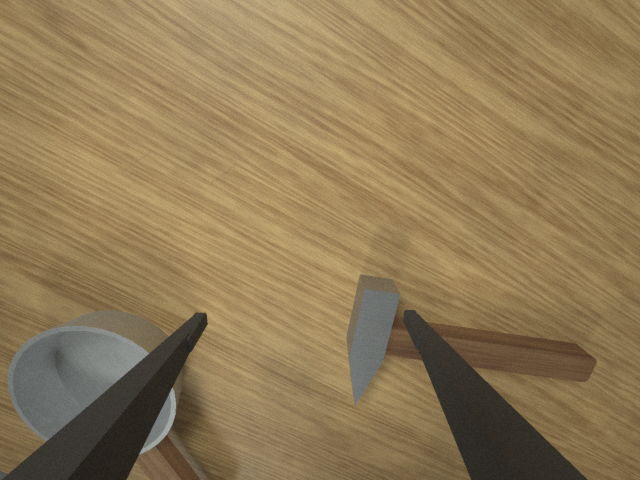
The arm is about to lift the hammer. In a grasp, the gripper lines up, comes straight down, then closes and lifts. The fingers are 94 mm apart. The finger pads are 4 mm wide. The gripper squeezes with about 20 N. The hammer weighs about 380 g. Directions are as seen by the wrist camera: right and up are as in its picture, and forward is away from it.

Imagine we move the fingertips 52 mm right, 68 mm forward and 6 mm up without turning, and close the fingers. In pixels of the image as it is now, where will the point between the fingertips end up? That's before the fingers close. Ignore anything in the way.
(385, 285)

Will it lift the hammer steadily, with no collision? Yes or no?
No

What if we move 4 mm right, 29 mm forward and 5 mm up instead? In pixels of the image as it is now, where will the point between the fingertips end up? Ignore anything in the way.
(314, 296)

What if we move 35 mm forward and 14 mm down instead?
(308, 326)

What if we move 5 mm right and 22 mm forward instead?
(316, 307)

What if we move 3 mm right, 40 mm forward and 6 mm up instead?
(313, 291)

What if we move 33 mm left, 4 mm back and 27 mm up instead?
(234, 261)

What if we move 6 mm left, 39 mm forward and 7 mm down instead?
(298, 314)

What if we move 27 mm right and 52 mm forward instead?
(351, 297)
